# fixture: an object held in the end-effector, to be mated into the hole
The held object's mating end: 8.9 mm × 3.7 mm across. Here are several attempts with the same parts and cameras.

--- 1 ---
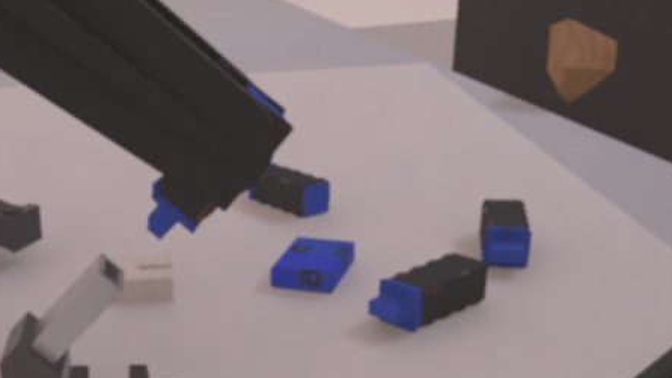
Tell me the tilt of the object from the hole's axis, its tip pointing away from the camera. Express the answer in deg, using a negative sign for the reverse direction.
0

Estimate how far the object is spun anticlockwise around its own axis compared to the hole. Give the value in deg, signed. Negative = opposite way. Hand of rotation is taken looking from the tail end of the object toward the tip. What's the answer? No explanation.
0

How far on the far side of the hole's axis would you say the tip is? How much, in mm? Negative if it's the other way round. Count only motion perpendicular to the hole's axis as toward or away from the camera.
0
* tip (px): [153, 228]

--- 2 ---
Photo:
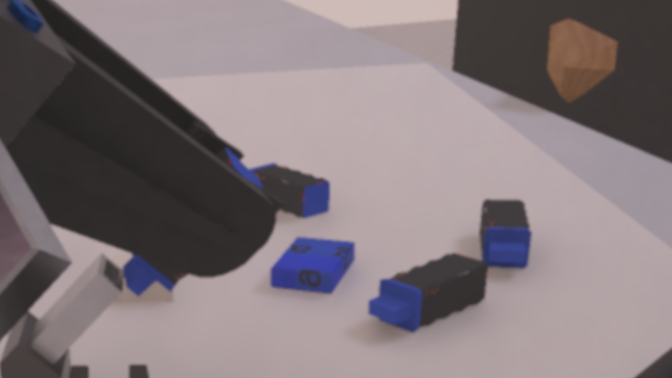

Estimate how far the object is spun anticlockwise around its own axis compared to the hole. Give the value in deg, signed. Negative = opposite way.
+12
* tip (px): [130, 281]
